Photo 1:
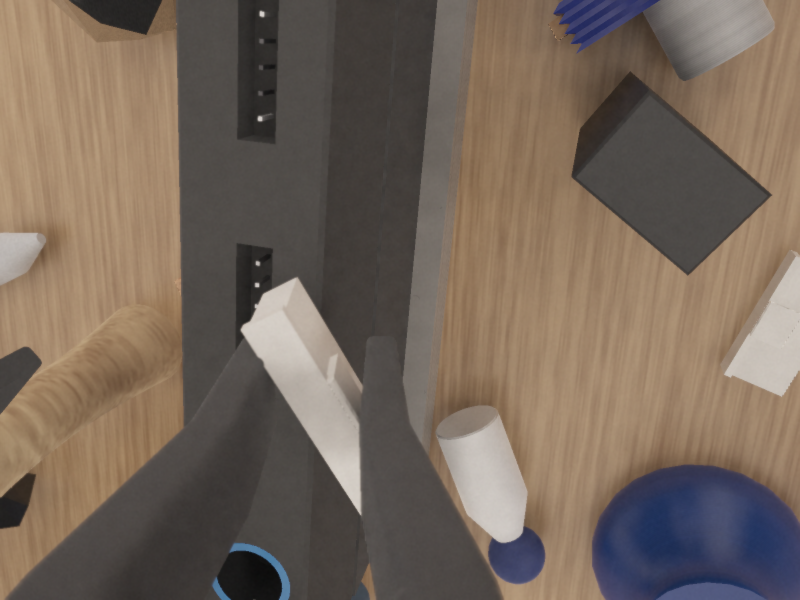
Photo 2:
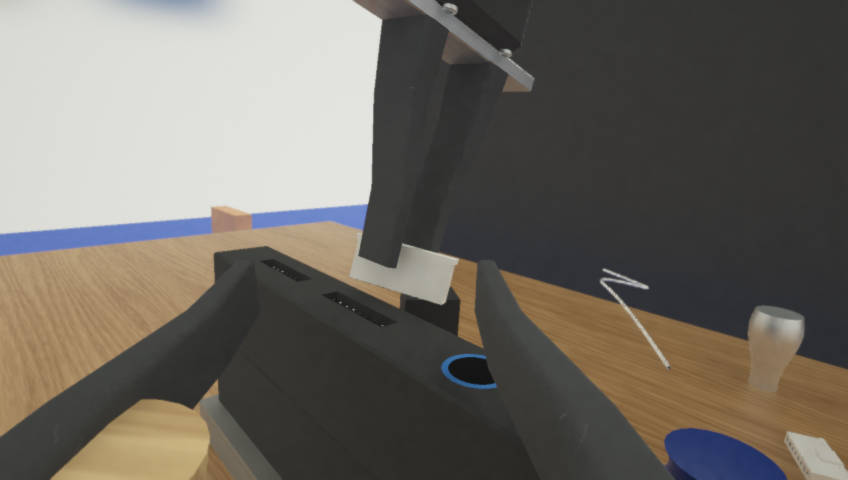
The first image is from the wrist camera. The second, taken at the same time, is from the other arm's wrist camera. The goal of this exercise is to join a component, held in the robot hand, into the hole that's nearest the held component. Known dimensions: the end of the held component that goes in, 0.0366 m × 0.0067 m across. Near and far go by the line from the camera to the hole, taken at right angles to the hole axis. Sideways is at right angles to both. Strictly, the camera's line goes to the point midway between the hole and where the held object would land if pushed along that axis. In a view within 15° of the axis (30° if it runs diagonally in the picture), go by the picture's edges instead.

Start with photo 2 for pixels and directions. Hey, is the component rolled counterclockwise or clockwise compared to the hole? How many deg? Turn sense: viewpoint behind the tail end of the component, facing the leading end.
counterclockwise, 32°
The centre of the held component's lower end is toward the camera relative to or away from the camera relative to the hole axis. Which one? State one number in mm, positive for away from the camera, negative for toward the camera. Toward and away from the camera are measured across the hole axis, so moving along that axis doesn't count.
9.4
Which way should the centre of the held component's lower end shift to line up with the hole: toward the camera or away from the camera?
toward
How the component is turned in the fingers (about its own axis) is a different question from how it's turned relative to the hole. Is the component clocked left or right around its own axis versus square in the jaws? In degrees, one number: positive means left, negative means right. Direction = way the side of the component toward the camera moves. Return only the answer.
-27
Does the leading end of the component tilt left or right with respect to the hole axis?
left
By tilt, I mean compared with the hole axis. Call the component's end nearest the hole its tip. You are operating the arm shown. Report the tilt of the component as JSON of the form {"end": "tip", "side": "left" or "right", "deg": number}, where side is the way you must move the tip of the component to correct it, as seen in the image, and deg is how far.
{"end": "tip", "side": "right", "deg": 12}
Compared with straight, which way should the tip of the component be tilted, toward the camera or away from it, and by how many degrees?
Away from the camera, 8°
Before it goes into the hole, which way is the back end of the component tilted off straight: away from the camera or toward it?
The back end is tilted 8° away from the camera.
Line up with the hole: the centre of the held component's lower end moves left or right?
left
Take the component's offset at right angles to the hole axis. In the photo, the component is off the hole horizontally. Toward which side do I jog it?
The left side
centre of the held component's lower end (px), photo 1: (332, 370)
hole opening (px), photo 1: (252, 340)
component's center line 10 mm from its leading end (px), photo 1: (327, 397)
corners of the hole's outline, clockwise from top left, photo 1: (236, 242), (272, 248), (268, 430), (234, 423)
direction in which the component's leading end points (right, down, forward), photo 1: [0.00, -0.36, 0.93]
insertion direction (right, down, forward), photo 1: [0.24, -0.32, 0.92]
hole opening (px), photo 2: (356, 307)
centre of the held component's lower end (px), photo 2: (396, 290)
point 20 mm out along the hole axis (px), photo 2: (358, 252)
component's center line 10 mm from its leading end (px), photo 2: (403, 264)
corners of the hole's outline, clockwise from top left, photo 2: (321, 294), (337, 291), (398, 322), (381, 327)
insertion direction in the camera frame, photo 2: [-0.05, 0.98, 0.22]
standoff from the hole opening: 3.6 mm
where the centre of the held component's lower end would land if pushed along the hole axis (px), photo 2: (396, 299)
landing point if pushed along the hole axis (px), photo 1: (338, 362)
